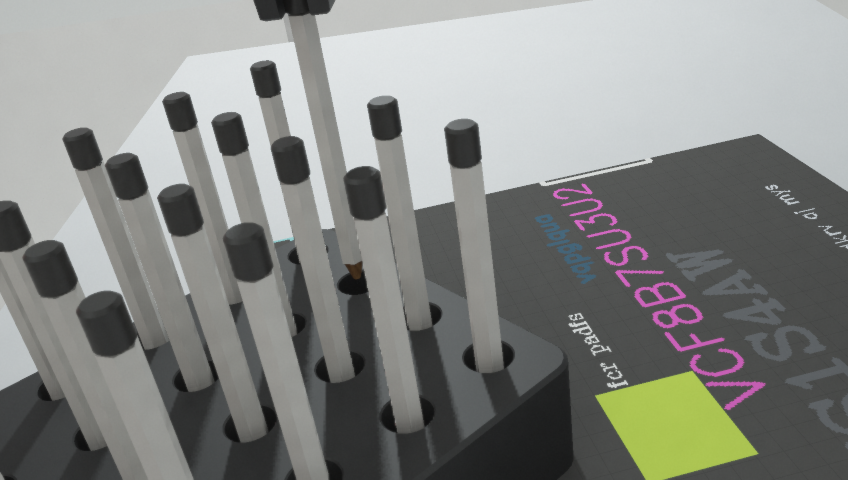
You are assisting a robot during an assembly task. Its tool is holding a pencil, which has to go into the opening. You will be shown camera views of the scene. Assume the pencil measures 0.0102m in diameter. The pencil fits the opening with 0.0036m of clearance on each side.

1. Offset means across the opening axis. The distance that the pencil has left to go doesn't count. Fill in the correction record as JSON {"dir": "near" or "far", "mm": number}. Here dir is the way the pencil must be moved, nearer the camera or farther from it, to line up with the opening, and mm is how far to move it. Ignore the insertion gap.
{"dir": "far", "mm": 1.2}
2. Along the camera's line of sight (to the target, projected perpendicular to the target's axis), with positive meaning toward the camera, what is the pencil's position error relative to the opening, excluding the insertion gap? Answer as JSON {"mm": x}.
{"mm": 1.2}
